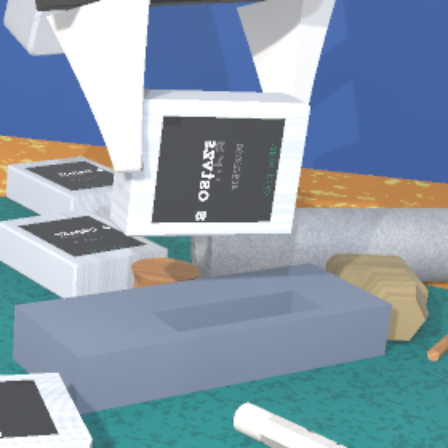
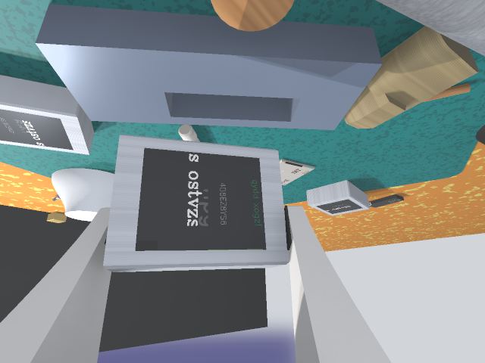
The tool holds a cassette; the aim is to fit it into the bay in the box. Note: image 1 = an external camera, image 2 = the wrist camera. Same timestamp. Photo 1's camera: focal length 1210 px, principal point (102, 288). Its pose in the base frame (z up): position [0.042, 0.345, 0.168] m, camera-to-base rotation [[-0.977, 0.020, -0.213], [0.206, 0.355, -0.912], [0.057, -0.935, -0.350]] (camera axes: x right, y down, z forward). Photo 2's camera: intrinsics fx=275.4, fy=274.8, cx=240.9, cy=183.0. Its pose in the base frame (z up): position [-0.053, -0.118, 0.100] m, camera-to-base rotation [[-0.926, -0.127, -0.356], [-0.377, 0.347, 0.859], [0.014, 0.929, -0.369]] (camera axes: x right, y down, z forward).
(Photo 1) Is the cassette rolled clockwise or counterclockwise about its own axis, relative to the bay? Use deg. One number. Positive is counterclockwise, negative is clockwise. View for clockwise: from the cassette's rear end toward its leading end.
-11
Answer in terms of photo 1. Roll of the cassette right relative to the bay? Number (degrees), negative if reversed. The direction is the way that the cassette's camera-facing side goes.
-11
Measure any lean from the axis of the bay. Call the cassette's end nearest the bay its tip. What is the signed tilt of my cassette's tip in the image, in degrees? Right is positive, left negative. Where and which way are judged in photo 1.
-2°
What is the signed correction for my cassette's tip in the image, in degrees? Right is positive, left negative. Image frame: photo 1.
2°
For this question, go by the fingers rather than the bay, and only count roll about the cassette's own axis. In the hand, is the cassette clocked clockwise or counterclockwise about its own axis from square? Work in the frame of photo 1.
Clockwise
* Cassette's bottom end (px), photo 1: (200, 228)
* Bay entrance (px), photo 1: (238, 310)
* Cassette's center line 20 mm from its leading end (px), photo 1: (207, 170)
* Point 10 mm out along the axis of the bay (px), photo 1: (241, 282)
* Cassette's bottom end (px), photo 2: (201, 151)
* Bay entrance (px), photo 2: (232, 108)
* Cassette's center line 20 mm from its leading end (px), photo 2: (201, 199)
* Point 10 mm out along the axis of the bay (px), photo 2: (232, 126)
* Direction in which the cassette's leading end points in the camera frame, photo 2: [-0.04, -0.94, 0.35]
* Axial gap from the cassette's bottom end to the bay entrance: 0.0278 m
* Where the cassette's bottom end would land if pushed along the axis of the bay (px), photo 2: (204, 94)
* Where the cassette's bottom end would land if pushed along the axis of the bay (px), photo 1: (193, 306)
